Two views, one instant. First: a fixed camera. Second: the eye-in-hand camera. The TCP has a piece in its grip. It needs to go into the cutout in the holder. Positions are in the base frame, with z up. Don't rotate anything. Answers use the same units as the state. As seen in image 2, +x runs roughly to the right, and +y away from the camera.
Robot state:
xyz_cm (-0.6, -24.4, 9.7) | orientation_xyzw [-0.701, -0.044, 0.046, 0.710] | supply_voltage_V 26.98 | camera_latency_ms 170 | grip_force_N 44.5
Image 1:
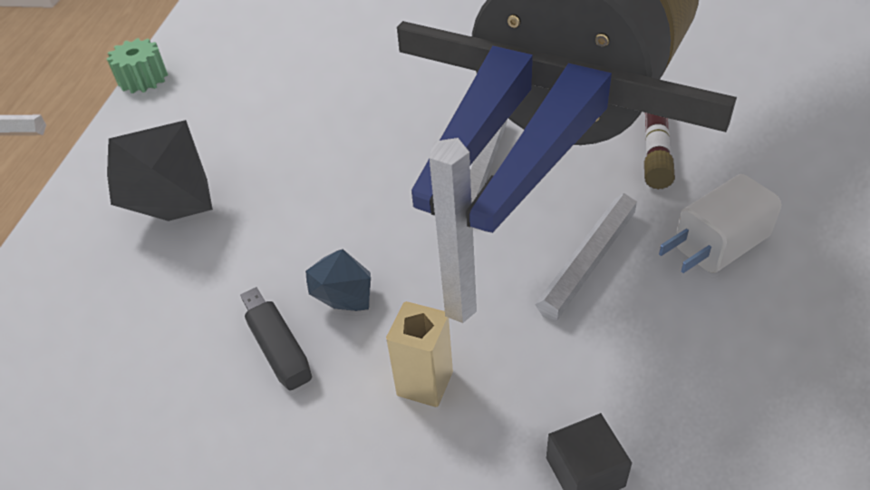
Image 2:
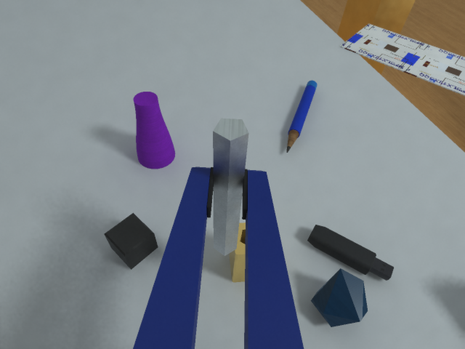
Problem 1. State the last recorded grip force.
44.5 N
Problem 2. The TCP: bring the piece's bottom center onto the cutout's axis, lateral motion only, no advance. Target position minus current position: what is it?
(1.2, 1.0, 0.0)
